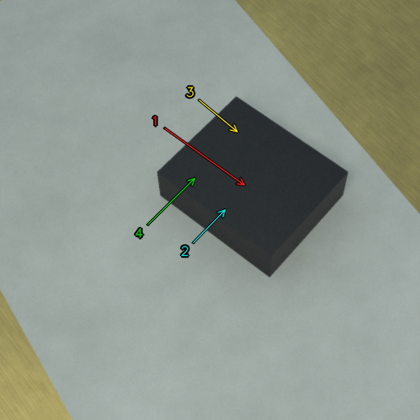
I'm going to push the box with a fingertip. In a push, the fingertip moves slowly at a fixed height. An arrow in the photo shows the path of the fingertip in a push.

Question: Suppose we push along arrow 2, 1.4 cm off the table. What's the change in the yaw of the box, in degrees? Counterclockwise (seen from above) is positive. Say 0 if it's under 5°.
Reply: 0
